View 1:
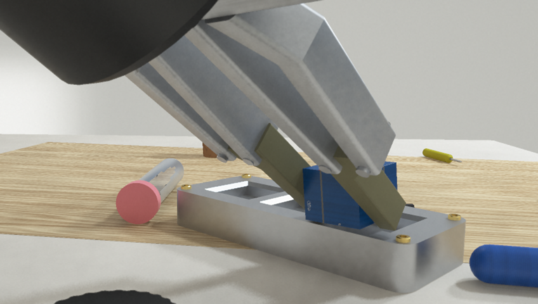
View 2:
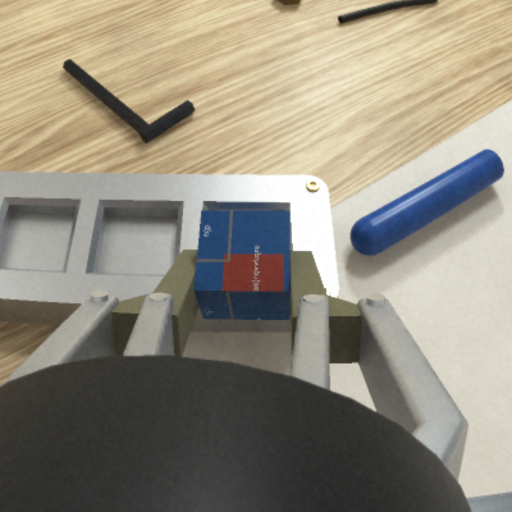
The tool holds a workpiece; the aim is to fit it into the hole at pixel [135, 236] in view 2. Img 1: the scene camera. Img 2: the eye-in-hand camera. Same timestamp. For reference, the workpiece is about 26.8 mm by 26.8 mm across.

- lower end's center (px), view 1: [352, 216]
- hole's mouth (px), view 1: [306, 202]
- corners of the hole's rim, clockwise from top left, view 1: [265, 202], [302, 193], [347, 202], [311, 212]
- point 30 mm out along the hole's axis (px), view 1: [308, 140]
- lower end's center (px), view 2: [247, 281]
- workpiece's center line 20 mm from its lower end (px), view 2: [243, 251]
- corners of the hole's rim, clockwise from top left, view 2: [103, 203], [178, 205], [172, 271], [91, 269]
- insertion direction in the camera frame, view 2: [-0.06, 0.65, 0.75]
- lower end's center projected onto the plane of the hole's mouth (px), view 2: [247, 287]
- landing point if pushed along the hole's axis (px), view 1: [351, 226]

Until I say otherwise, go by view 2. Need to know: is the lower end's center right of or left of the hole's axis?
right

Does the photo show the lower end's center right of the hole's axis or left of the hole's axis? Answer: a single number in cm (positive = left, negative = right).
-3.5

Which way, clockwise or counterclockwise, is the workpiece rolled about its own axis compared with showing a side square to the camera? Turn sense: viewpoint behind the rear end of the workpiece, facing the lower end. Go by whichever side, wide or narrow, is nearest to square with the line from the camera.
clockwise

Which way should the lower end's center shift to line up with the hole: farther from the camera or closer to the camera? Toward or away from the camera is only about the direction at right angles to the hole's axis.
farther

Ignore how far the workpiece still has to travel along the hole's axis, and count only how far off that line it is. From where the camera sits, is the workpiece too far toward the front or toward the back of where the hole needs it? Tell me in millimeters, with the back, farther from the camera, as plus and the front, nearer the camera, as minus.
-26 mm

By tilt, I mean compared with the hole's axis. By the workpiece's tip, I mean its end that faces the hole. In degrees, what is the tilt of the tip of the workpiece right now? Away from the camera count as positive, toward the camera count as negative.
+2.7°

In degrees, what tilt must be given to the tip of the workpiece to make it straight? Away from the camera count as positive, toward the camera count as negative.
-2.7°

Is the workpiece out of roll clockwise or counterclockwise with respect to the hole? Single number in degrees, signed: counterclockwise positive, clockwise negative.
-2.1

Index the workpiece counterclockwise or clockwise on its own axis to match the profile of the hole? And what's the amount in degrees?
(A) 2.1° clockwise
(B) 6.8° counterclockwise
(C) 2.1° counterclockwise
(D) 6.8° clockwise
C
